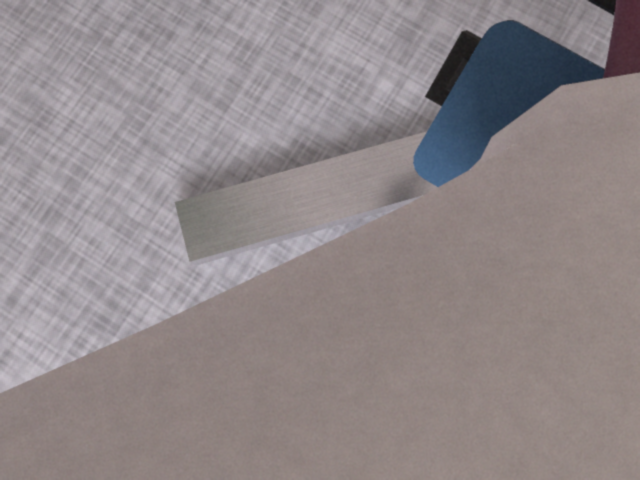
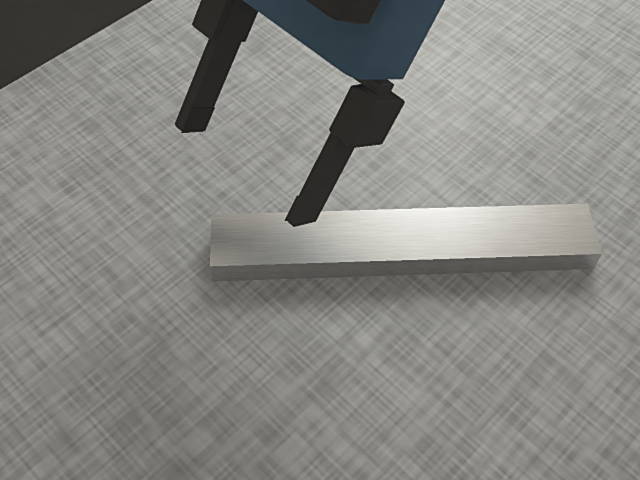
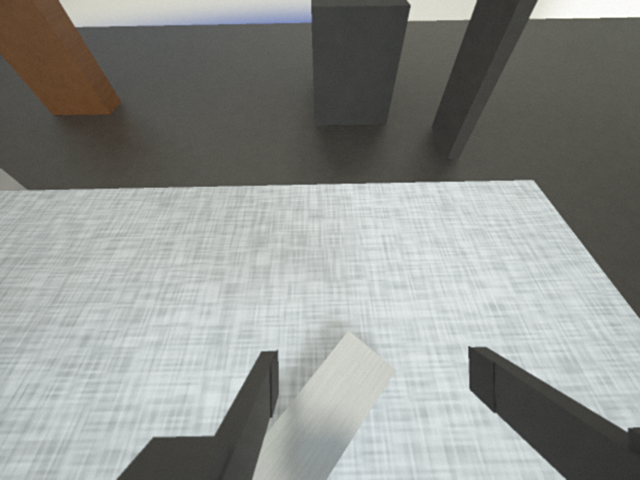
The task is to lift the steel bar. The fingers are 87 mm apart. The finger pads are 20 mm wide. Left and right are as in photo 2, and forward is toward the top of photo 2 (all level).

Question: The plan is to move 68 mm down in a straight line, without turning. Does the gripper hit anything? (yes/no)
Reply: yes
